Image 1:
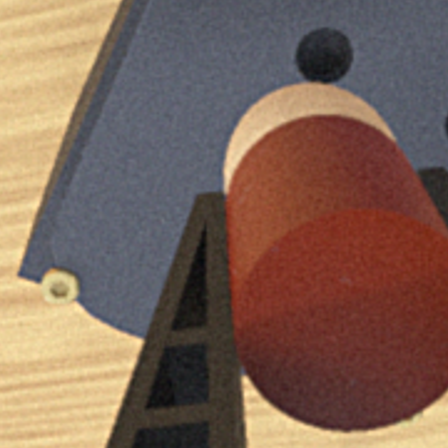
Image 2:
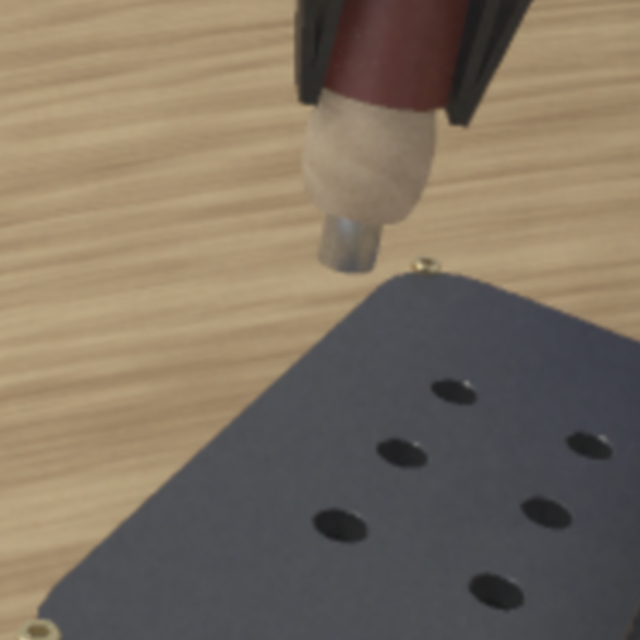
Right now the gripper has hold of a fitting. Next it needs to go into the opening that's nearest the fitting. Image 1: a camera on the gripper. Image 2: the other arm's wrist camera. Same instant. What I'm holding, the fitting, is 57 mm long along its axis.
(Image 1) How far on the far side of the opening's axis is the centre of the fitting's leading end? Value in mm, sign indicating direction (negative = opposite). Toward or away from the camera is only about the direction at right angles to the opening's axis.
-7
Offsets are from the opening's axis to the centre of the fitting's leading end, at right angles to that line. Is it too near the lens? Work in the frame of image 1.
Yes
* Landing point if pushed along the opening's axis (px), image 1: (276, 27)
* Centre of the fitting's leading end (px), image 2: (345, 263)
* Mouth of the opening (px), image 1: (325, 57)
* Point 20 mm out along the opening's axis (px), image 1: (338, 96)
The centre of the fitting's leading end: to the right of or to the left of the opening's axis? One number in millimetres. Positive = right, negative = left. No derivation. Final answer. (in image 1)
-7
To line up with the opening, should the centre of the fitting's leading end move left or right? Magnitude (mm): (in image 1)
7 mm right
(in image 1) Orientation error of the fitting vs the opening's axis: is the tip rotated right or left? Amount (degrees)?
1.5 degrees left
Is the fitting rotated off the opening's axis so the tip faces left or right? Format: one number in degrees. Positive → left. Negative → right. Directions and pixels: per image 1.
1.5
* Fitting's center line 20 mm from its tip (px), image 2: (369, 146)
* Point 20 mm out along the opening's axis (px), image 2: (364, 428)
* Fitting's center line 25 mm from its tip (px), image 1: (318, 193)
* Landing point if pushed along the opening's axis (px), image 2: (293, 500)
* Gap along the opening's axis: 47 mm
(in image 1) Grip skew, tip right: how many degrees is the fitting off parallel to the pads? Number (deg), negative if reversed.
-0.7
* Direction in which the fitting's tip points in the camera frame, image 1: [-0.09, -0.37, 0.93]
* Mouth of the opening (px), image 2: (341, 524)
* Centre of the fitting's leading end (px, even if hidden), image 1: (298, 127)
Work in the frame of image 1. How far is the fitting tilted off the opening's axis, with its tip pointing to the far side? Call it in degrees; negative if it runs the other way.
4.1
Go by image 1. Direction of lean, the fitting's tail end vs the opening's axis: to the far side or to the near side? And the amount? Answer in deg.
4.1 degrees to the near side
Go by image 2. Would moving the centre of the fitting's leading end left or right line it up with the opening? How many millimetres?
9 mm right
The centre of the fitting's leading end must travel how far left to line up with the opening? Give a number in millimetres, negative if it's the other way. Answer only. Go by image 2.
-9
